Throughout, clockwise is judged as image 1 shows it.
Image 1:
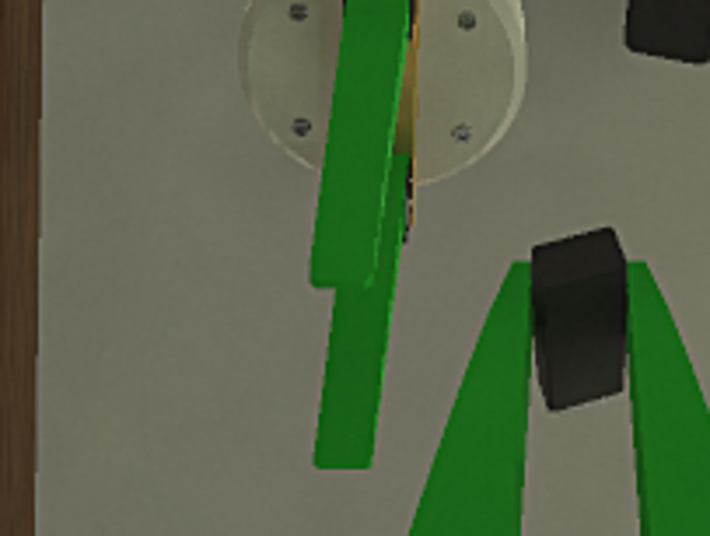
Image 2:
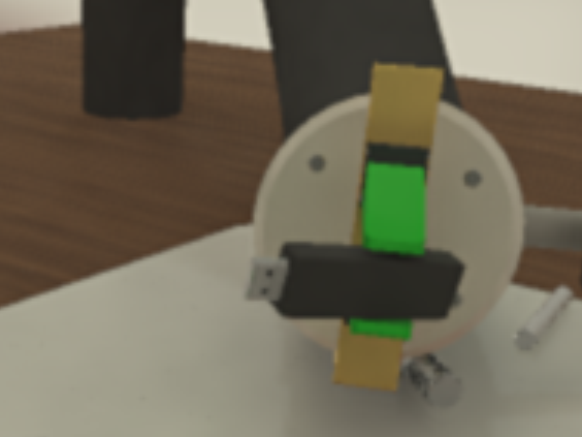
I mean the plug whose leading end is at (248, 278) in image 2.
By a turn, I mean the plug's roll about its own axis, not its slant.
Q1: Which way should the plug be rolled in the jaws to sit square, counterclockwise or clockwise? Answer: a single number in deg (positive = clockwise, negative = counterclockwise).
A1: 17
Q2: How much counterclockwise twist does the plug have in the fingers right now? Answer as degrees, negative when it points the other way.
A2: 17
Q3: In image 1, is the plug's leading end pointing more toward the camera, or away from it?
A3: Away
